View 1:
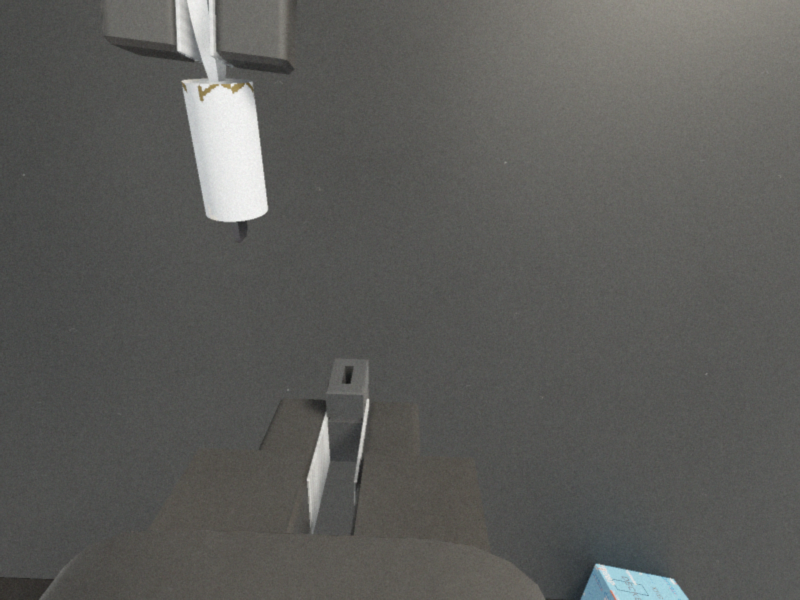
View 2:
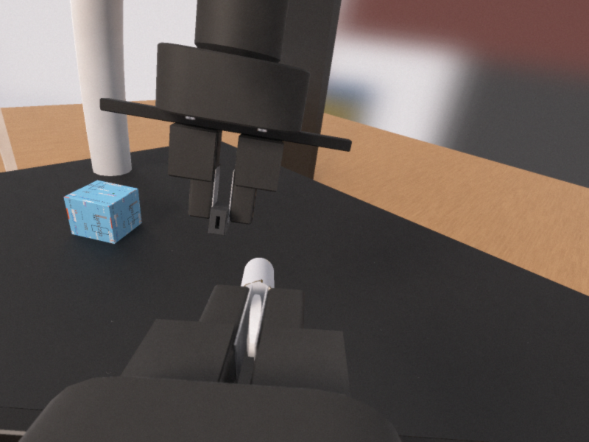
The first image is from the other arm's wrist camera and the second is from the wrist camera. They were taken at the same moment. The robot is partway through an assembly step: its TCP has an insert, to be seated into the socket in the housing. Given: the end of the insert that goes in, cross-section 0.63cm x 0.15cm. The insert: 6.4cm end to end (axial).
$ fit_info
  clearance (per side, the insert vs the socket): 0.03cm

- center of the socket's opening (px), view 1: (347, 374)
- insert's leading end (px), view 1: (241, 239)
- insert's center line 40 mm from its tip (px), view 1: (211, 42)
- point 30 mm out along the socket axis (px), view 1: (343, 262)
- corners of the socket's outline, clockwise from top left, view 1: (345, 365), (353, 366), (350, 383), (341, 383)
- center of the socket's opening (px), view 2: (217, 222)
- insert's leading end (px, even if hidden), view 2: (259, 267)
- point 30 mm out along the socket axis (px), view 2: (207, 238)
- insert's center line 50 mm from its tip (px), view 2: (254, 323)
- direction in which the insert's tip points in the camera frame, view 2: [-0.06, -0.23, 0.97]
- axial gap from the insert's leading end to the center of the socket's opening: 30.4 mm
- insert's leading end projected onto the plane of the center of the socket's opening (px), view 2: (261, 247)
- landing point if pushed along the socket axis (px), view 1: (258, 347)

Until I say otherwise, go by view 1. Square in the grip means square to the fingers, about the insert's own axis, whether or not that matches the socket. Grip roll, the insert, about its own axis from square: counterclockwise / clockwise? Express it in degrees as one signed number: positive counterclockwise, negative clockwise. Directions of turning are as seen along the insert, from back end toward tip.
-4.4

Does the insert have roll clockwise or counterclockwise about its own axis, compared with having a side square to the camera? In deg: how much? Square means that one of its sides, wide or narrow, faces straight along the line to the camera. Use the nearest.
clockwise, 19.1 degrees

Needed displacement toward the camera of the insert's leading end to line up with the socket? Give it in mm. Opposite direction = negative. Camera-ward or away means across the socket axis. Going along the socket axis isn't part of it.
16.4

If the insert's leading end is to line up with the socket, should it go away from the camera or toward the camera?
toward

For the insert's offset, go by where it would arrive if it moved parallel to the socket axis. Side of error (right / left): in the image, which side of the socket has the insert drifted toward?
Left

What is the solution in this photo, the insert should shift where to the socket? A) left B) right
B
